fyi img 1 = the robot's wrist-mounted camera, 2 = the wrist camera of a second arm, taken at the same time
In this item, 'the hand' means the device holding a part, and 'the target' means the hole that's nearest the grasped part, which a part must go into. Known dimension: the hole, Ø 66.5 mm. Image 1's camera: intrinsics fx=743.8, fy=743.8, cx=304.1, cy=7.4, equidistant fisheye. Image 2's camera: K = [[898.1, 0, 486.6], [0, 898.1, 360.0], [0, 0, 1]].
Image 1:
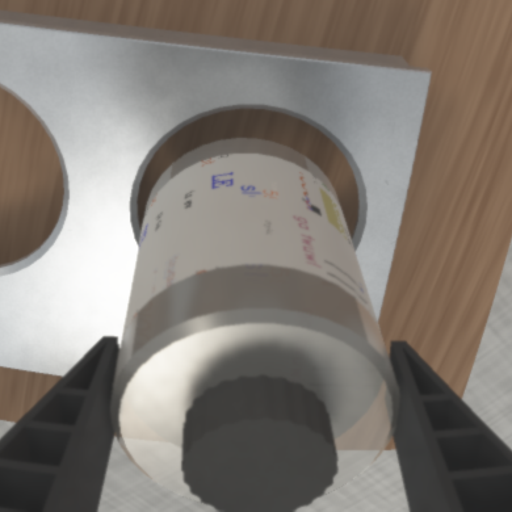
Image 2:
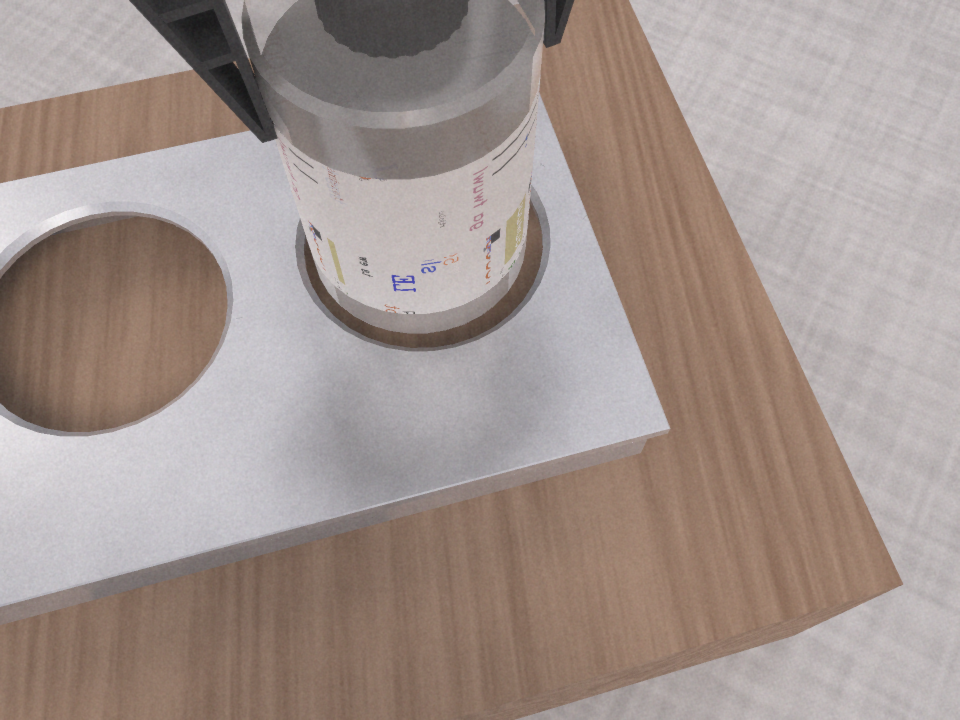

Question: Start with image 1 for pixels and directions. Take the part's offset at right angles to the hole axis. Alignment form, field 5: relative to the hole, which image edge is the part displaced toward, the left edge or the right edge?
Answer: Left edge

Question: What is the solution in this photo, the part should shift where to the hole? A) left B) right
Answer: B

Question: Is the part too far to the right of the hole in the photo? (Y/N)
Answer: N

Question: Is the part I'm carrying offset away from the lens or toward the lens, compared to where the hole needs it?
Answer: It's offset away from the lens.
